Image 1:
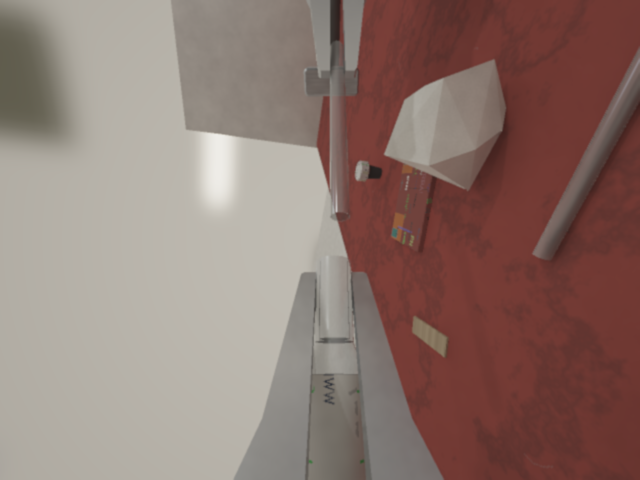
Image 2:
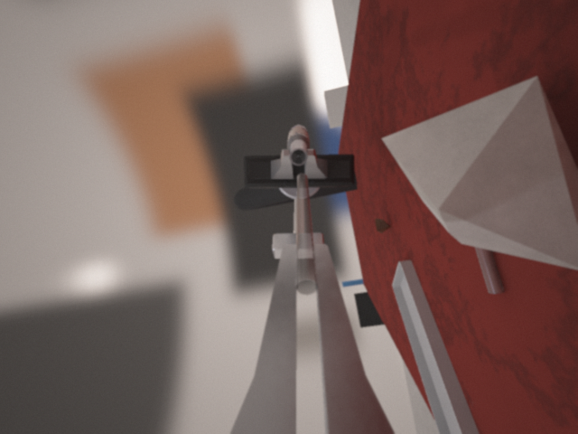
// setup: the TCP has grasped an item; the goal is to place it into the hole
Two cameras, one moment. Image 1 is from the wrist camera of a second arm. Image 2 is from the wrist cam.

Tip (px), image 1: [340, 216]
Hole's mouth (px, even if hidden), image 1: [333, 261]
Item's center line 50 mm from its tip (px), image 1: [338, 124]
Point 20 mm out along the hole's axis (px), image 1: [333, 219]
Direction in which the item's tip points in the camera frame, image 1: [0.00, 0.91, -0.42]
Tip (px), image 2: [302, 178]
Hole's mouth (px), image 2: [298, 156]
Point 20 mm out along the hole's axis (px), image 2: [298, 164]
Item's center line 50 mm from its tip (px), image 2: [303, 209]
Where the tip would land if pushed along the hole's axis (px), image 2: [302, 171]
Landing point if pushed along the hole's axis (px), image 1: [341, 250]
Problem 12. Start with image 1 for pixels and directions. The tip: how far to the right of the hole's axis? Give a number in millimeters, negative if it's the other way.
3
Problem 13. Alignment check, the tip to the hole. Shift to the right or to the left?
Left
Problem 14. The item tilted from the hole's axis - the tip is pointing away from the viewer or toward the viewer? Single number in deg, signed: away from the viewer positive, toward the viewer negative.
1.0
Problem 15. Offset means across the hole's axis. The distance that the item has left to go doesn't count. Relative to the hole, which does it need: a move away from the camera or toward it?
away
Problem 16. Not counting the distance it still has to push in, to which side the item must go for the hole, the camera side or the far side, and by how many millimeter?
To the far side, 12 mm.
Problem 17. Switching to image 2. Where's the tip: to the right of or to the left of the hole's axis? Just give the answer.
Right
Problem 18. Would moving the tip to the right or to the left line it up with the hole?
Left
